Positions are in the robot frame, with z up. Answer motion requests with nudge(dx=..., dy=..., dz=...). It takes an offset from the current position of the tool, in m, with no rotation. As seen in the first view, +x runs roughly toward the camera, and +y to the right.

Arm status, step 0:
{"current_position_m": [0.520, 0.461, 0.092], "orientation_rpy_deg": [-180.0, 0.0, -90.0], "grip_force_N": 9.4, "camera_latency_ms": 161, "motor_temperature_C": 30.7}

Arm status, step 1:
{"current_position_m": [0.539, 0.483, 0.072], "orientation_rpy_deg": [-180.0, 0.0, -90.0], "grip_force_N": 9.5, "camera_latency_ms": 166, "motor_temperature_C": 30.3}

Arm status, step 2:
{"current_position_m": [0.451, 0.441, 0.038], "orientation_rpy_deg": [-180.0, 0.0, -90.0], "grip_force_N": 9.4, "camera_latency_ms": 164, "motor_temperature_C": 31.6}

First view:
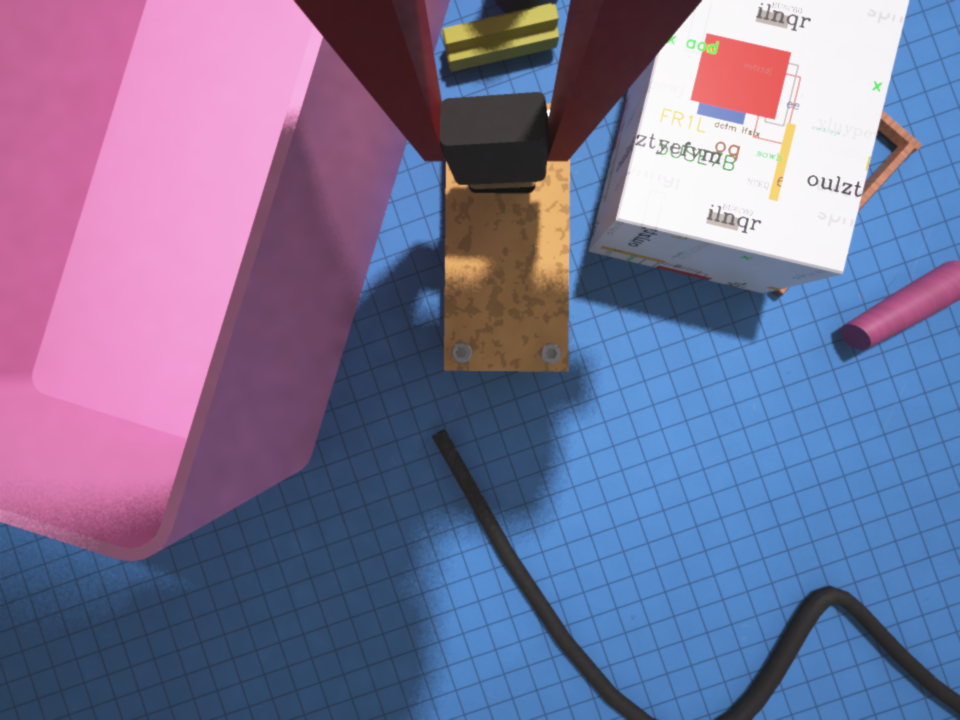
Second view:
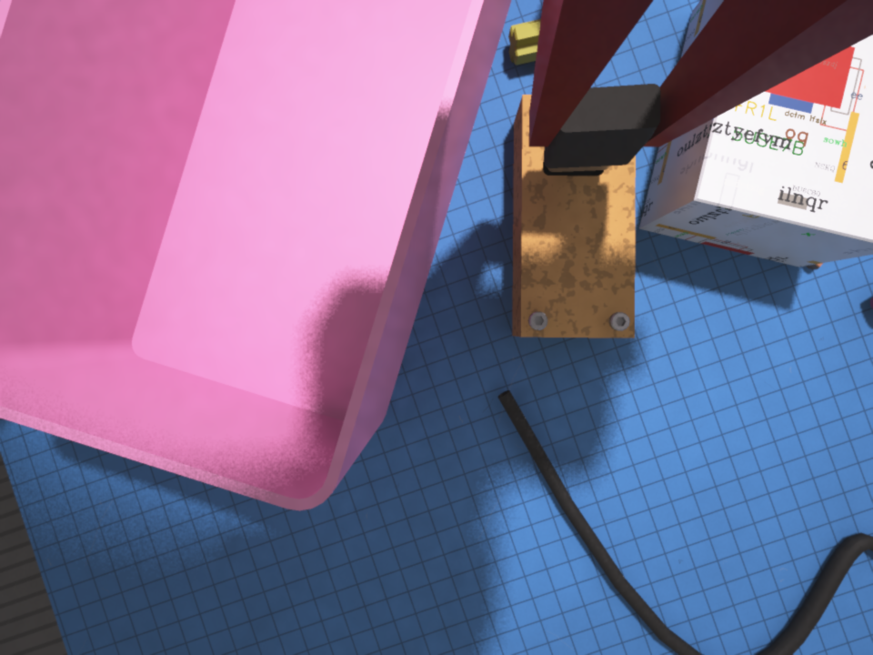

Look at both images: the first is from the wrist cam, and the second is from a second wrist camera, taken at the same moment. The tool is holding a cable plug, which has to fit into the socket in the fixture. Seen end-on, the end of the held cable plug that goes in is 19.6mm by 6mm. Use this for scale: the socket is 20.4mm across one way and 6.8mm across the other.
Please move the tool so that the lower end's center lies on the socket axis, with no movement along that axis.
nudge(dx=-0.001, dy=0.000, dz=0.000)
